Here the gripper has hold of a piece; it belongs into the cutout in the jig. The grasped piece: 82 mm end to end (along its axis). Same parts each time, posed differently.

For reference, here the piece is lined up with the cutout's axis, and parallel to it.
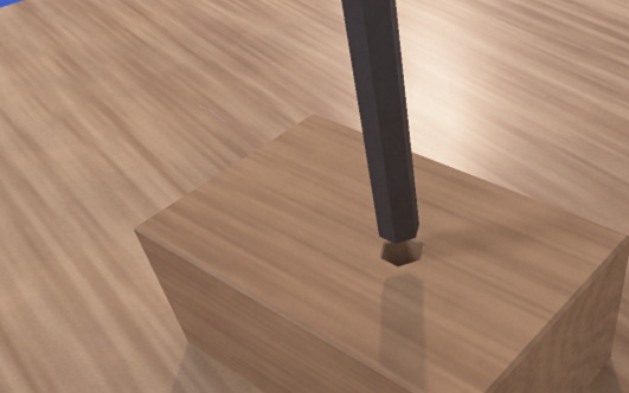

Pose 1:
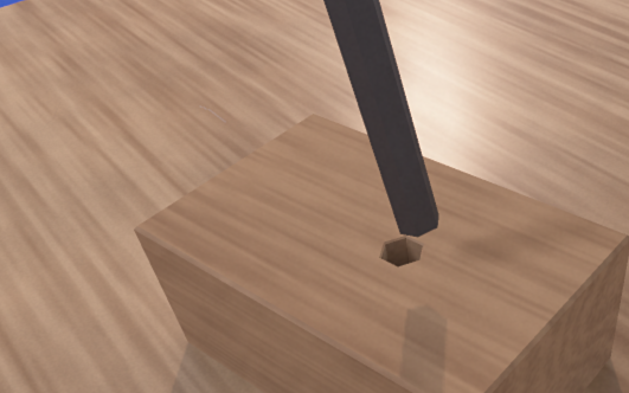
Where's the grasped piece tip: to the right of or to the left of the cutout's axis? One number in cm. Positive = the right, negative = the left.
0.42

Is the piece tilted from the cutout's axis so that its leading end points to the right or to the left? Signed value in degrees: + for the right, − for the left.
9.3

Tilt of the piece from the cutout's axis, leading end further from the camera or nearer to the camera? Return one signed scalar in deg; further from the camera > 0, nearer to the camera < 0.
-6.5

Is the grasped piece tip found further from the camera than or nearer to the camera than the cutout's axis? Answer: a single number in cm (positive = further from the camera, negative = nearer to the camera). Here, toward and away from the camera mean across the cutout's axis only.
-0.35

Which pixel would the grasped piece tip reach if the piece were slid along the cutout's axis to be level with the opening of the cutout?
(423,259)

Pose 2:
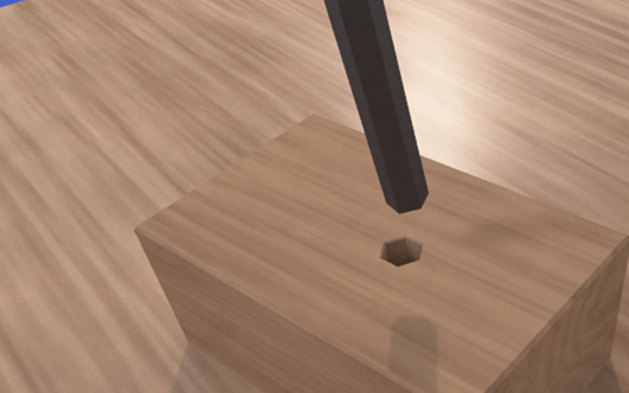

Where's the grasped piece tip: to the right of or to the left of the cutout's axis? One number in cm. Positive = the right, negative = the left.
0.25

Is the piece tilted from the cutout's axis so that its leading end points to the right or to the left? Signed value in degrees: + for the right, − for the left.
6.6

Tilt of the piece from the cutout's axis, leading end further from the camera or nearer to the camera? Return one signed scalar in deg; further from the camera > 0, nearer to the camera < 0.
7.1

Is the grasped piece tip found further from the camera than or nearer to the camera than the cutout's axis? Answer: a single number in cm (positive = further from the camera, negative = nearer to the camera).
0.19

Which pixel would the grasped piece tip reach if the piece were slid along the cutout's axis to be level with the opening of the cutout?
(412,243)

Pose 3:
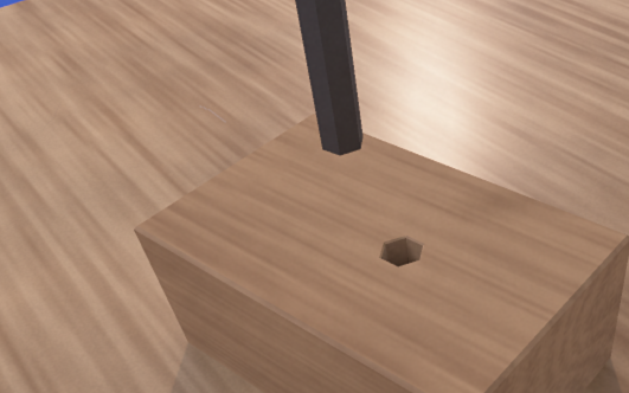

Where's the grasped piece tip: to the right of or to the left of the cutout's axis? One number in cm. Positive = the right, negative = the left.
-0.85

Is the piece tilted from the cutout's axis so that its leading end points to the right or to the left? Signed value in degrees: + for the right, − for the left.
-1.5

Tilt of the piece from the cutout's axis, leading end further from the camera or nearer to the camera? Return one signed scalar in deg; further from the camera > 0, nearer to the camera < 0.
1.5

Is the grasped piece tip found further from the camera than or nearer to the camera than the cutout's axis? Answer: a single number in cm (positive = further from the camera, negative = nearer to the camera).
1.09

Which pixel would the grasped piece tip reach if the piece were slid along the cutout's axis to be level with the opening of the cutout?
(358,225)

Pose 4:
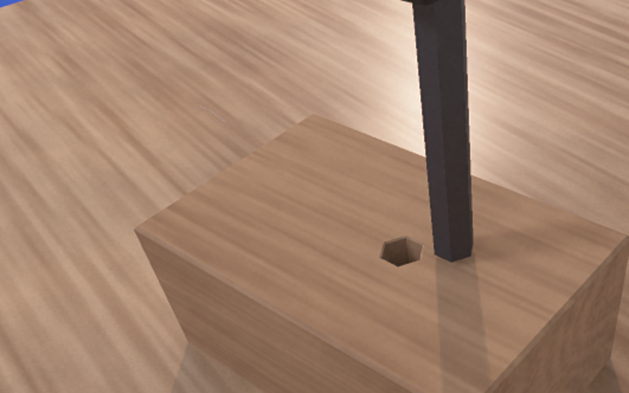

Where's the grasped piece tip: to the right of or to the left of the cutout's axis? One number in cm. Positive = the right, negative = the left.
1.09

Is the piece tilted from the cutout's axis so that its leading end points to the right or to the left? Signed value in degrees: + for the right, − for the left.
0.0

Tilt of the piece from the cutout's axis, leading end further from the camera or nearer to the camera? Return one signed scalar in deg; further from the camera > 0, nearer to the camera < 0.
0.0

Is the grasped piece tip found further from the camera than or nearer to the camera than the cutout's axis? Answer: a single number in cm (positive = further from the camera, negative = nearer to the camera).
-0.22

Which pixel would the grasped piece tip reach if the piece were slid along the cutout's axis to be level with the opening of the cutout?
(454,252)

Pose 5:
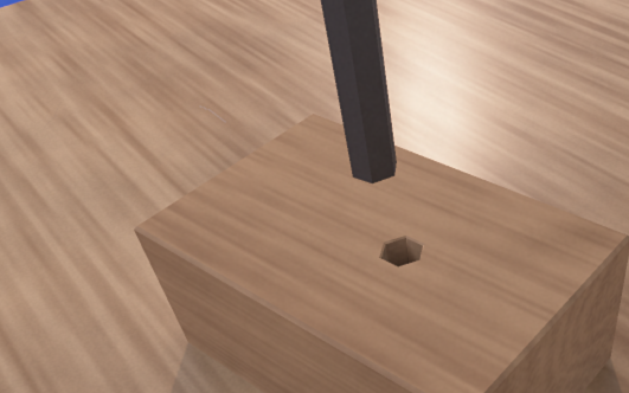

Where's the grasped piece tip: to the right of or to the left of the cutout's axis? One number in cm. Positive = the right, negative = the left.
-0.30

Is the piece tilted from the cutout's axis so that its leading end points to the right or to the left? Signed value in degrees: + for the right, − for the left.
0.0

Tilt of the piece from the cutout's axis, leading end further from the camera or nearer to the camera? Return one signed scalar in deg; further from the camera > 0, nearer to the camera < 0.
0.0

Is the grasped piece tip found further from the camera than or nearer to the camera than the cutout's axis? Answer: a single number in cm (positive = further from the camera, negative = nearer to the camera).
-0.47

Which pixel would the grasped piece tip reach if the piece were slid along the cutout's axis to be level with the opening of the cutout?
(389,267)

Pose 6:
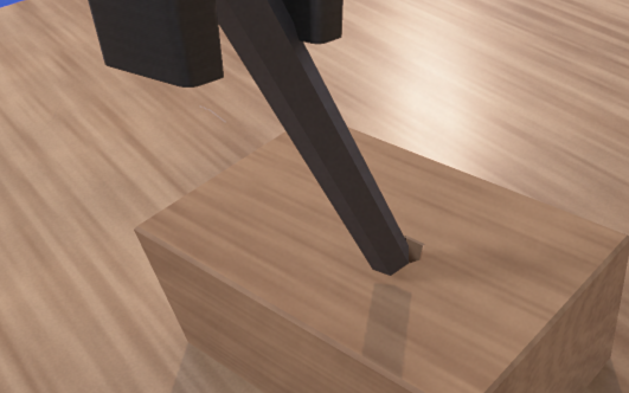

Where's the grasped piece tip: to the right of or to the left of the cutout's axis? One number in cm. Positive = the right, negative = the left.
-0.25

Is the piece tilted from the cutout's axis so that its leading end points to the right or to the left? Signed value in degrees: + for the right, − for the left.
13.1

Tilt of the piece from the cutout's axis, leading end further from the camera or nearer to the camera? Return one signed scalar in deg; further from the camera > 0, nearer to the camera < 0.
13.2

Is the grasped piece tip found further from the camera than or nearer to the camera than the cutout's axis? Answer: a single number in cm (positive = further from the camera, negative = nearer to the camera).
-0.55

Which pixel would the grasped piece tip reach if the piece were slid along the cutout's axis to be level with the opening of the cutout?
(392,269)
